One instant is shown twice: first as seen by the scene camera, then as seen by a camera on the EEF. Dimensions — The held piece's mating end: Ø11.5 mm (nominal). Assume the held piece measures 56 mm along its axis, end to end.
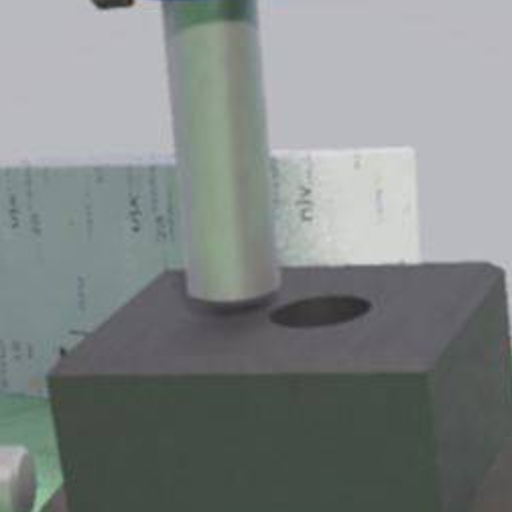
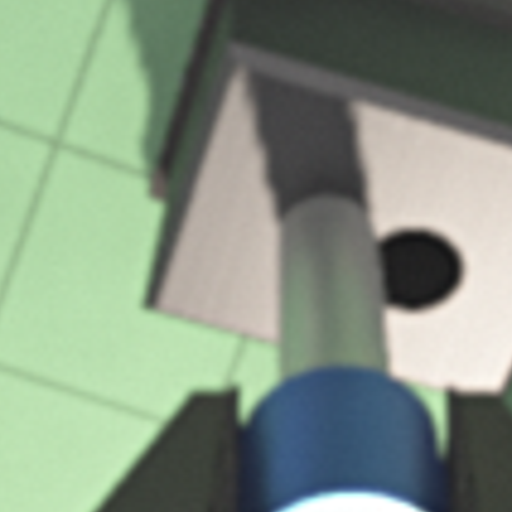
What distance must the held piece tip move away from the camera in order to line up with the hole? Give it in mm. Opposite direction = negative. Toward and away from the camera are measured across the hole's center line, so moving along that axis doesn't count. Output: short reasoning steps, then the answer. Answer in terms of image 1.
Image 1: tip at (234, 294), hole at (320, 311)
Image 2: tip at (326, 235), hole at (413, 270)
Let g be the gap along the axis, d the offset away from image 1's camera, and s the offset to the right in image 1
s ≈ -10.1 mm
In image 1 it looks 3.4 mm out along the axis: 0.96 g + 0.3 d + 0.01 s = 3.4
In image 2 it looks -4.7 mm out along the axis: 0.55 g - 0.83 d + 0.04 s = -4.7
Solving: g = 1.7 mm, d = 6.3 mm
Answer: -6.3

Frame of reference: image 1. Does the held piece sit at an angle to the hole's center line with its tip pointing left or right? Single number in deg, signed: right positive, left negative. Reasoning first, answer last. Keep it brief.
Tip at (234, 294)
30 mm back along its center line: (213, 52)
If it were straight, that would be at (202, 54)
The difference has a component of 11.7 px right
At about 8.4 px/mm, that's 11.7 / 8.4 = 1.4 mm
Its rear end leans asin(1.4 / 30) = 3° that way, so its tip points left
Answer: -3

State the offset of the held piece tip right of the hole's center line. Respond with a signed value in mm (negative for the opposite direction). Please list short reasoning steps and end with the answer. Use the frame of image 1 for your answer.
Tip at (234, 294), hole at (320, 311)
Gap along the axis ≈ 1.6 mm
Pushed straight in, it lands at (236, 307)
Its miss has a component of 82.4 px left
Scale that way ≈ 8.19 px/mm
Offset = 82.4 / 8.19 = 10.1 mm
Answer: -10.1

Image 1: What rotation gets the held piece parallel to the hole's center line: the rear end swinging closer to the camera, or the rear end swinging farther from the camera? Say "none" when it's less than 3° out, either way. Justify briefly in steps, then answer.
If it were straight, the held piece would be seen about 73° from end-on
It's seen about 74° from end-on
Its rear end leans 74 - 73 = 1° farther from the camera, so its tip points closer to the camera
Answer: none
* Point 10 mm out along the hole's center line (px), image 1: (310, 232)
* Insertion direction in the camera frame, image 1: [0.12, 0.94, 0.33]
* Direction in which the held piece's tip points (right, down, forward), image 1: [0.08, 0.95, 0.32]
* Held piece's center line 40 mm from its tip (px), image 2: (340, 458)
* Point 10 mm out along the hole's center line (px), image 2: (416, 319)
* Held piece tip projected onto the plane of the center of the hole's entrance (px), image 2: (327, 227)

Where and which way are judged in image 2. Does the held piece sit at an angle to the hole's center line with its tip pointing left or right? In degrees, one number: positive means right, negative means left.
-3

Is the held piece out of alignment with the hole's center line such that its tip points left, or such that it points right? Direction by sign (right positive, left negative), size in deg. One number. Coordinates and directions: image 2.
-3

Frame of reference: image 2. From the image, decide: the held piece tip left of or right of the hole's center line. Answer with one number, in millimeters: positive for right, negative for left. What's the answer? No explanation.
-10.1

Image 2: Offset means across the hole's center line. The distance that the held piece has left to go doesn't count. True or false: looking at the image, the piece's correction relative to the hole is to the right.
True
